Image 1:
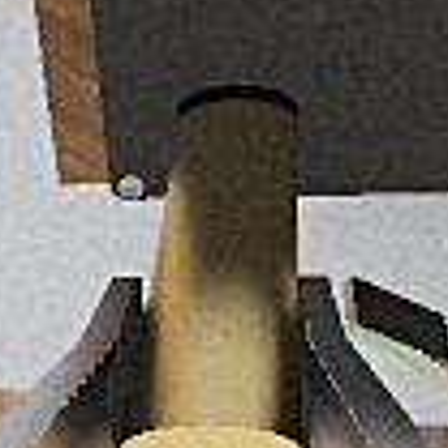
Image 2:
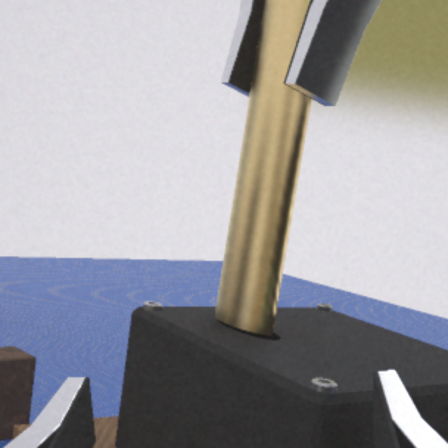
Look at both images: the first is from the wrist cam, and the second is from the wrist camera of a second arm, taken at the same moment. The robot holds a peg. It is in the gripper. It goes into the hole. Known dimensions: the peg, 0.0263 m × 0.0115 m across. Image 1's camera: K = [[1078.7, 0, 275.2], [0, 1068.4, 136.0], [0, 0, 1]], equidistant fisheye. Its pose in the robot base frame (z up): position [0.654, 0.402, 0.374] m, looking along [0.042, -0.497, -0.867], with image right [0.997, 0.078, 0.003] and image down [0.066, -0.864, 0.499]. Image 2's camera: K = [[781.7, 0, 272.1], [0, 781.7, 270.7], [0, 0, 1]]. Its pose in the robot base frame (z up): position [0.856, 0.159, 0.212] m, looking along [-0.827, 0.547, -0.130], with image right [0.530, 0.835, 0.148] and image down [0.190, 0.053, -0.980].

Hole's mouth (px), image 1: [238, 110]
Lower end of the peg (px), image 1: [238, 122]
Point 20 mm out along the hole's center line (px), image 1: [235, 155]
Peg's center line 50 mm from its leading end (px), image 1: [227, 246]
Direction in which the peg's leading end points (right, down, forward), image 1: [0.01, -0.47, 0.88]
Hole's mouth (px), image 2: [248, 328]
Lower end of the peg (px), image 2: [242, 324]
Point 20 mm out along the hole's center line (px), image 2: [257, 265]
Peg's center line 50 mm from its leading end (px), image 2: [269, 162]
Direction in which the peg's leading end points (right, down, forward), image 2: [-0.16, 0.98, 0.10]
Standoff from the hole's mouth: 1.3 mm
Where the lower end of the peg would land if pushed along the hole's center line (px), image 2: [242, 328]
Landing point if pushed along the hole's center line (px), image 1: [238, 119]
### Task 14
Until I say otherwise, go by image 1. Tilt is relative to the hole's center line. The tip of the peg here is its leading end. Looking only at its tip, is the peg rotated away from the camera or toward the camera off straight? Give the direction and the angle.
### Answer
Away from the camera, 2°
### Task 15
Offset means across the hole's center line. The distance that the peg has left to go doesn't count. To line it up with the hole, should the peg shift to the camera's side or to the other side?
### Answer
the camera's side
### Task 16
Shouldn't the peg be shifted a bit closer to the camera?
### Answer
Yes
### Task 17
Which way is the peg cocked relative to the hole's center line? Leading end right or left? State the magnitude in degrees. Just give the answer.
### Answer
Right, 1°
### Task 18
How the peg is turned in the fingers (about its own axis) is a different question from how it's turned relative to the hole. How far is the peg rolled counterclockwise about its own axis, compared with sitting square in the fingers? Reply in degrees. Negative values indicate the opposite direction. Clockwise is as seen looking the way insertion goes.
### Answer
0
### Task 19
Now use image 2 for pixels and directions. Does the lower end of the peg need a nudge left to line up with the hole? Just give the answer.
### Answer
No
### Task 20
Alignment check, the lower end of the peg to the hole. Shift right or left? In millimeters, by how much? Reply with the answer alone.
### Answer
Right, 1.9 mm
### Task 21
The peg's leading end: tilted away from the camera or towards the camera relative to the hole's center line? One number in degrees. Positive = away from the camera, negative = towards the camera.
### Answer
-2
